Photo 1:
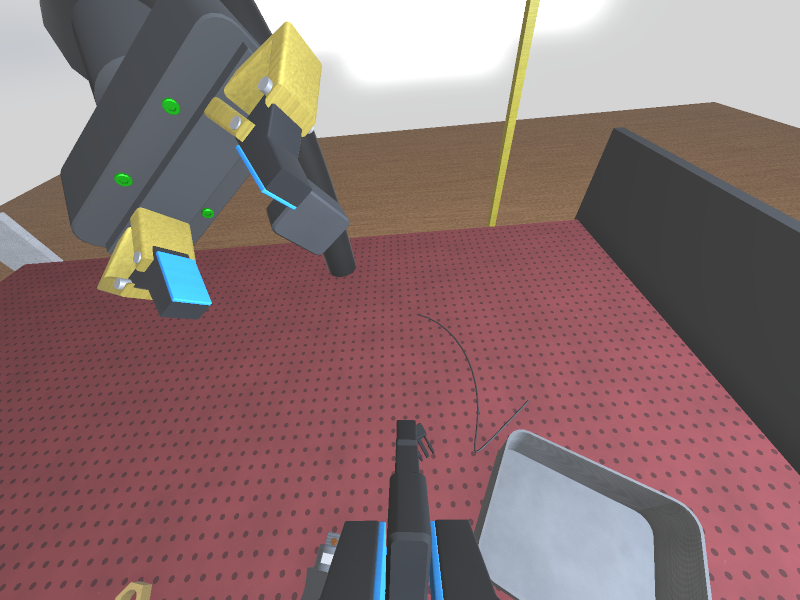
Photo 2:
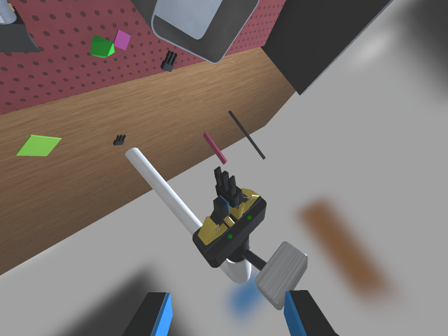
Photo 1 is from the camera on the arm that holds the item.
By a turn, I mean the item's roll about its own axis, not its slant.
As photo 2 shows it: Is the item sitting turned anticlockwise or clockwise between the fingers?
anticlockwise
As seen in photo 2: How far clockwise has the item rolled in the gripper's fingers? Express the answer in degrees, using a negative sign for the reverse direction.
-3
